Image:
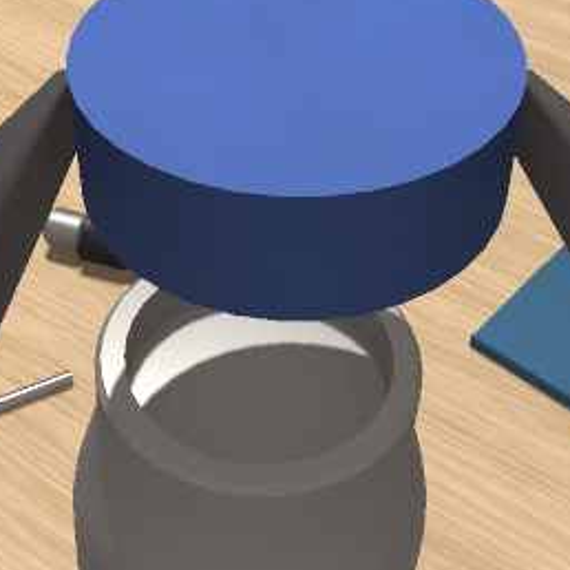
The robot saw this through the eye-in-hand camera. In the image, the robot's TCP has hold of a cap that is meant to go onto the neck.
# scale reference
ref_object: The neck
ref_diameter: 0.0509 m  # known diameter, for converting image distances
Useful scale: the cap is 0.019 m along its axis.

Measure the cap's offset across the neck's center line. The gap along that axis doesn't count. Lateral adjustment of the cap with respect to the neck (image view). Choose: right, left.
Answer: Left
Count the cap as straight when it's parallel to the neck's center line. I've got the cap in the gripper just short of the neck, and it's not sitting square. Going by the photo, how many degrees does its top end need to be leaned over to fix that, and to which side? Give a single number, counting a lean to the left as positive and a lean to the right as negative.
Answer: -2.8°
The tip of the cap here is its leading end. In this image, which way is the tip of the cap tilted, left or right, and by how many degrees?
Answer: Right, 2.8 degrees
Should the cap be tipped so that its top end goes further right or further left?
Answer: right
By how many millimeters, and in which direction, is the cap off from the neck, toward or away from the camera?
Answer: 1.8 mm toward the camera
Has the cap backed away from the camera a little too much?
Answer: No
